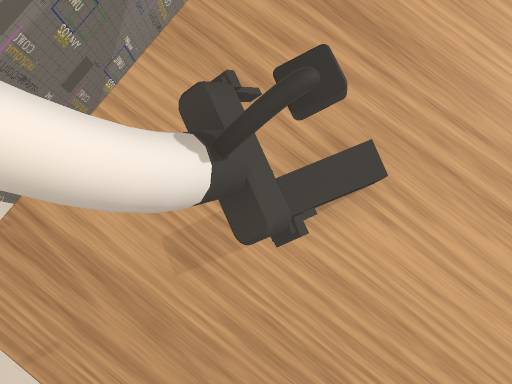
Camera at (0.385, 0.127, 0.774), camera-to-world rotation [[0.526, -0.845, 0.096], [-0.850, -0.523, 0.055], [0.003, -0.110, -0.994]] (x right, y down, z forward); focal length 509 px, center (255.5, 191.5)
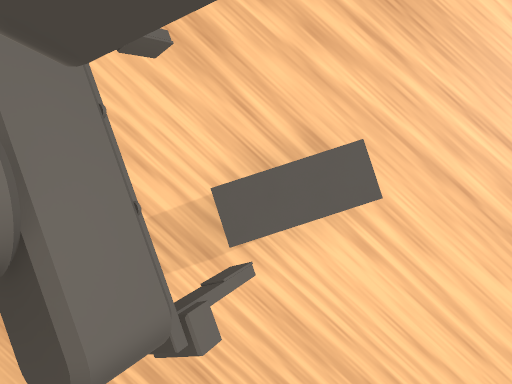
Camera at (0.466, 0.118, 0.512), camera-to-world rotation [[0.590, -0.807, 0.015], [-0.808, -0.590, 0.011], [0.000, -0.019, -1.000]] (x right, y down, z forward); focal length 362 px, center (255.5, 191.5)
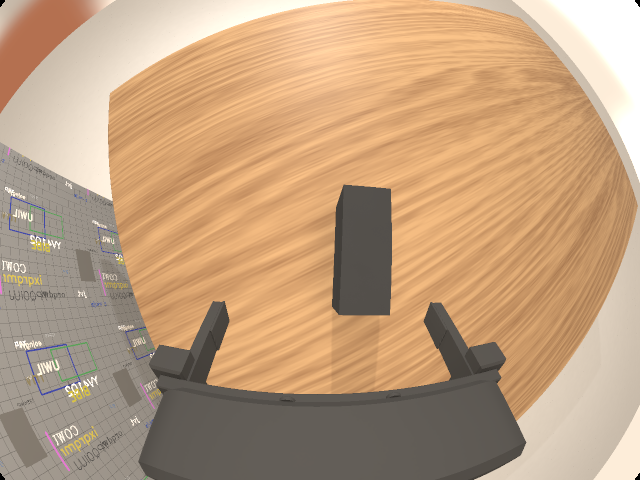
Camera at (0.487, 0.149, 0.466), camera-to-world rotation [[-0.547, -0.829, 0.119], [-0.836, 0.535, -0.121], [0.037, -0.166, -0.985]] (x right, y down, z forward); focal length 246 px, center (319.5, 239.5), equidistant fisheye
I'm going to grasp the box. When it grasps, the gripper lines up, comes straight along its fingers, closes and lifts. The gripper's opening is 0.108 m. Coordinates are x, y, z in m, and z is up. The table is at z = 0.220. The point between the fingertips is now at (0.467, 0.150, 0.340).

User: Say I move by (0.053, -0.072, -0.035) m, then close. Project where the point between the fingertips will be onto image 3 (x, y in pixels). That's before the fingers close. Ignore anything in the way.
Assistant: (368, 186)

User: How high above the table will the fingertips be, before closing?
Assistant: 0.085 m

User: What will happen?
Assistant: The fingers miss it, and close on air.
